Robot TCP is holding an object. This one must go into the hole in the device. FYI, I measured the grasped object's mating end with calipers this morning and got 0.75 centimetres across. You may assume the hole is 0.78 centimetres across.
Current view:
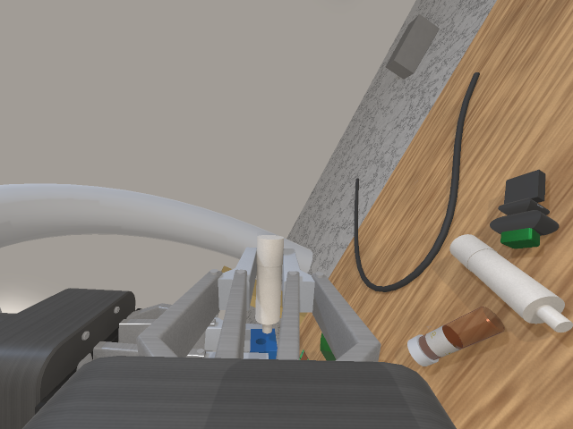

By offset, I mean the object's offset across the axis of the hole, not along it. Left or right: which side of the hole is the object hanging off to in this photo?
right

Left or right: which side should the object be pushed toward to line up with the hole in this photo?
left

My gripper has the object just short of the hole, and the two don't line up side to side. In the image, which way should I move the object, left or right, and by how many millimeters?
Left, 4 mm

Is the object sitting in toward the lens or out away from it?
out

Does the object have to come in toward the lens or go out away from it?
in

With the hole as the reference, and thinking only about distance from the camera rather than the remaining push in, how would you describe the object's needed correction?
Closer to the camera
